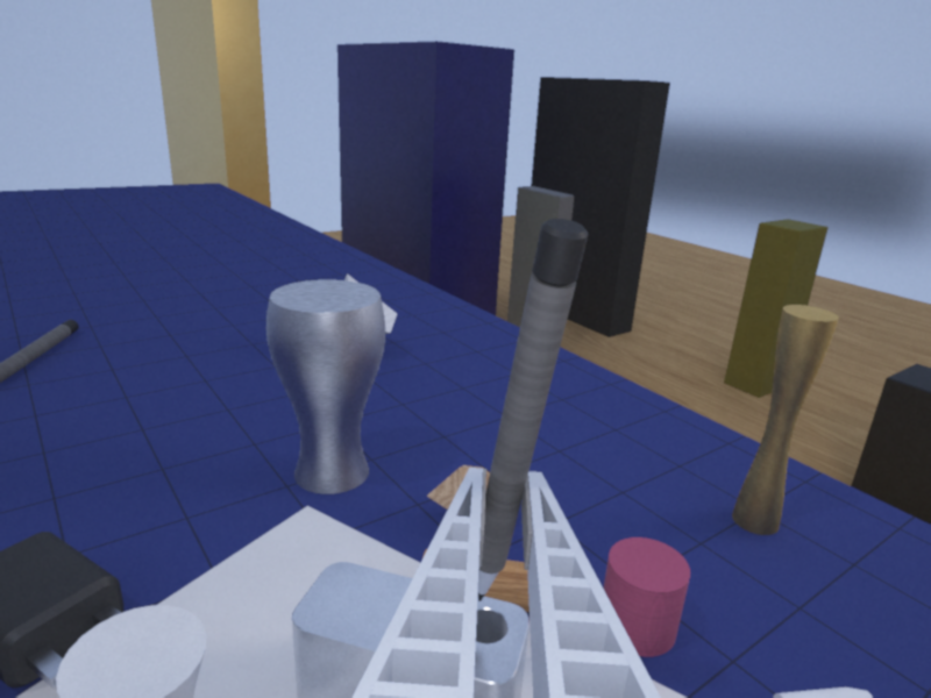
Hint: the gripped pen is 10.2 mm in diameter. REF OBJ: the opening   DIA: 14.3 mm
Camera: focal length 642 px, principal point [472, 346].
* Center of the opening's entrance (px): [485, 625]
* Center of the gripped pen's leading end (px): [479, 600]
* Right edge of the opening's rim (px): [507, 627]
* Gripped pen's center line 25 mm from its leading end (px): [492, 546]
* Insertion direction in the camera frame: [-0.05, 0.93, 0.38]
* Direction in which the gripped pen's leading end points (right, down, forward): [-0.14, 0.84, 0.52]
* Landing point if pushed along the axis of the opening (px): [478, 625]
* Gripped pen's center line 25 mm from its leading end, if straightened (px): [484, 535]

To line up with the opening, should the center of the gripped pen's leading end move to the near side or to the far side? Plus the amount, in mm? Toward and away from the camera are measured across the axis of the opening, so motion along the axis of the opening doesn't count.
0 mm

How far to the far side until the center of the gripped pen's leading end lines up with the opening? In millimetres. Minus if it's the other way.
0

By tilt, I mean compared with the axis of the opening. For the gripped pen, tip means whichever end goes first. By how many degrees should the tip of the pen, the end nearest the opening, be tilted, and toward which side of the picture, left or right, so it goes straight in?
6° to the right

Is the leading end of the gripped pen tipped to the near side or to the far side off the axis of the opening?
Far side

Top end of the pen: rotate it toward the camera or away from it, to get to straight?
Away
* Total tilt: 11°
